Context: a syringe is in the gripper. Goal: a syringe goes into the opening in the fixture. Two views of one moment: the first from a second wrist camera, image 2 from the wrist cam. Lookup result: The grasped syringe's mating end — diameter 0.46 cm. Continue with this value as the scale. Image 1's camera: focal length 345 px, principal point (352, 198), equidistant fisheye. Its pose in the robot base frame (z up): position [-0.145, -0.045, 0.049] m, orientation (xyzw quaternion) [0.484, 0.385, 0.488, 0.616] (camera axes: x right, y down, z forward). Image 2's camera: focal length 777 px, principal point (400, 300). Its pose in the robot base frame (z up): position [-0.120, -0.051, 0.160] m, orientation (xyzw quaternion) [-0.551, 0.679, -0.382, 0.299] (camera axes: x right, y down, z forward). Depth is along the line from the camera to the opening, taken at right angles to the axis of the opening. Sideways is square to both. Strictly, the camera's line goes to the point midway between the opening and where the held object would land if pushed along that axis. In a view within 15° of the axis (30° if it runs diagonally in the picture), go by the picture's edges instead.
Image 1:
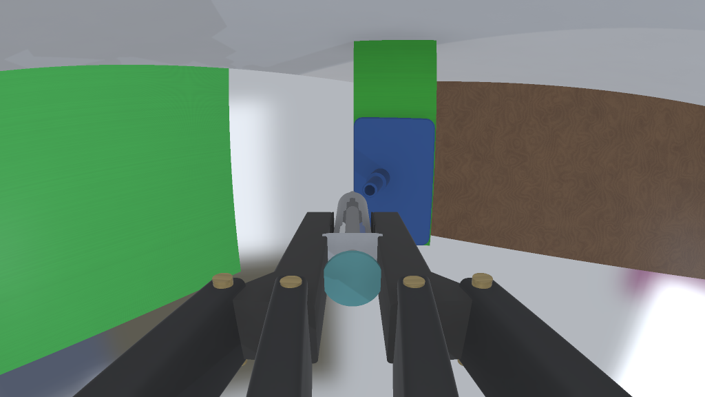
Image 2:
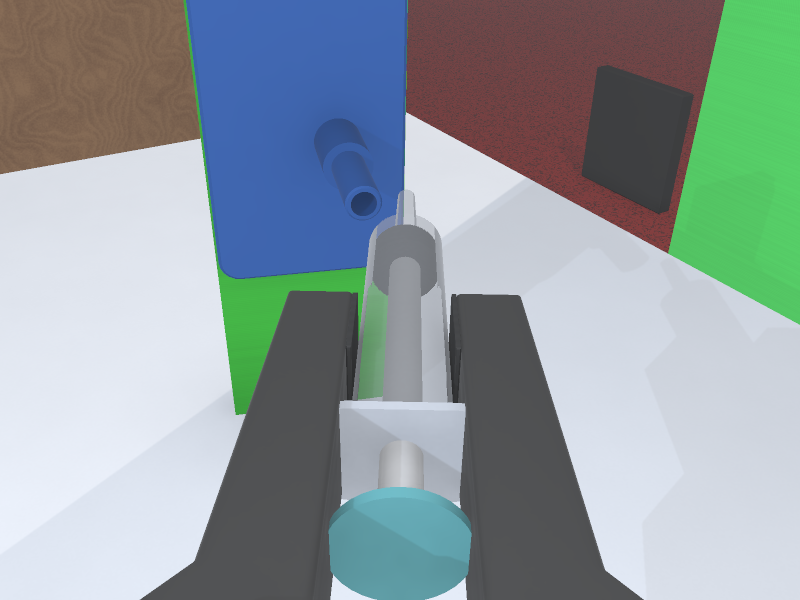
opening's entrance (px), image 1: (369, 190)
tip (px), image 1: (352, 194)
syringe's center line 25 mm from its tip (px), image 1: (352, 207)
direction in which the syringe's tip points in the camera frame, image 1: [0.00, -0.25, 0.97]
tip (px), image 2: (406, 197)
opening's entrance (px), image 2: (363, 204)
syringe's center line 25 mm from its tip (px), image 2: (405, 251)
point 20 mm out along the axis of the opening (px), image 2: (381, 247)
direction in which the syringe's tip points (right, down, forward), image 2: [0.01, -0.52, 0.86]
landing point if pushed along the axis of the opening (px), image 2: (403, 192)
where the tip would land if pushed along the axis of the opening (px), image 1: (353, 193)

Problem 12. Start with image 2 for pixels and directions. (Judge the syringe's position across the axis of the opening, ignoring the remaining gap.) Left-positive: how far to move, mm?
8.8 mm

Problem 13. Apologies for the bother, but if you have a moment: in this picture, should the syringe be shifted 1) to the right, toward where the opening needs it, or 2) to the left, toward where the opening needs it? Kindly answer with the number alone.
2

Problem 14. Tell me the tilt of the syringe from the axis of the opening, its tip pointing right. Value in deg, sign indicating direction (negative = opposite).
12

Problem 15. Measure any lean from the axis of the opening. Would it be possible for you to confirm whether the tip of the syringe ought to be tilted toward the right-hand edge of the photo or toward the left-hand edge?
It ought to be tilted toward the left-hand edge.

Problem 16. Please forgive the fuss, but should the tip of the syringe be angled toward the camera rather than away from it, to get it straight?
Yes

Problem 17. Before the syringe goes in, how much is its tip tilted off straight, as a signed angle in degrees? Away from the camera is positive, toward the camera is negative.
+6°

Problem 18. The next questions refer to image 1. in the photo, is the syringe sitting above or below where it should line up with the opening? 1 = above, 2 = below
2

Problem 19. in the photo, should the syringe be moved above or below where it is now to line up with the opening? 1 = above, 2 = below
1
